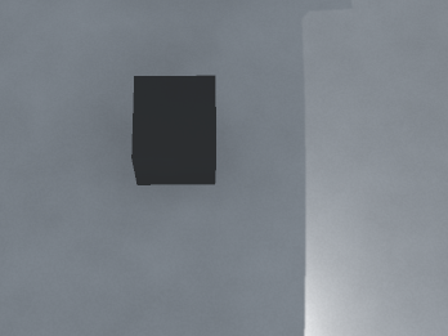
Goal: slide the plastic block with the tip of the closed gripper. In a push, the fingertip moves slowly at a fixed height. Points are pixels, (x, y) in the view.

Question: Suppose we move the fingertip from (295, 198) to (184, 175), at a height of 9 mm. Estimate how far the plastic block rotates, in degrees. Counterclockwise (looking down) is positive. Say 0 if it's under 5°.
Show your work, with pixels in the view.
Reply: In the view, it goes mostly left.
The center of mass is at (175, 131). Projected to the push's height, it's at (175, 136).
The push's line passes below the center of mass.
Pushing left, below the center of mass, turns it clockwise.
Answer: -34
